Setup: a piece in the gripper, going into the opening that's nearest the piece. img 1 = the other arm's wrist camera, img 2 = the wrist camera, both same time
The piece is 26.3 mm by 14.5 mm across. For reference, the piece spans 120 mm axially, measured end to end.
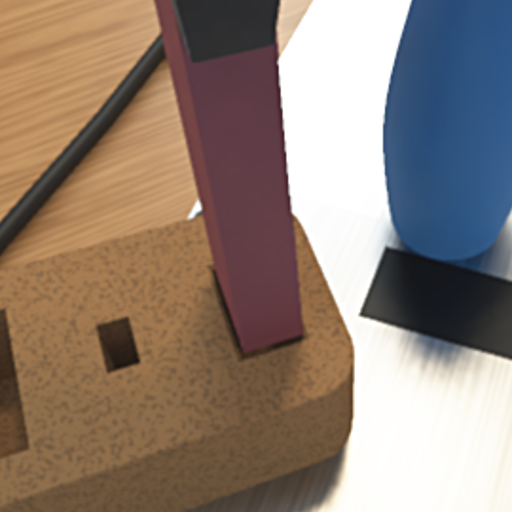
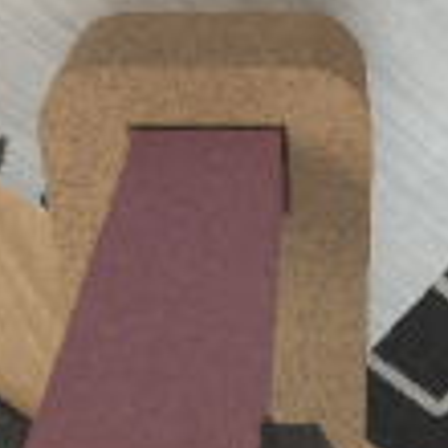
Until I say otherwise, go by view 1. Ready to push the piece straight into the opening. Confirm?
Yes. It's lined up and straight, so guide it straight in.
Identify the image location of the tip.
(257, 299)
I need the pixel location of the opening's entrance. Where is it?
(256, 301)
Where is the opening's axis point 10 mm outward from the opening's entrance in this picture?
(253, 278)
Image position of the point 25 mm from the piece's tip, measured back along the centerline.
(247, 237)
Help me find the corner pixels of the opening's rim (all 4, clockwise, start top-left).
(210, 267), (270, 250), (305, 337), (241, 357)
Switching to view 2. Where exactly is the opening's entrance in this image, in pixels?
(210, 170)
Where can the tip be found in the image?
(210, 171)
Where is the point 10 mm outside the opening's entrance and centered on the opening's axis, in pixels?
(206, 191)
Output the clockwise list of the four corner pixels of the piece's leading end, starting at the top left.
(134, 131), (281, 131), (283, 209), (142, 209)
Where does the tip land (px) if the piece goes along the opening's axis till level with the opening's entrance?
(210, 168)
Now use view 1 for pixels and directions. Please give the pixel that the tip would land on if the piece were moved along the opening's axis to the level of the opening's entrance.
(258, 301)
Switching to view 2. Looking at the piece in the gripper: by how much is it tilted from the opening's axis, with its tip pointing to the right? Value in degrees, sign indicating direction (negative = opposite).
0
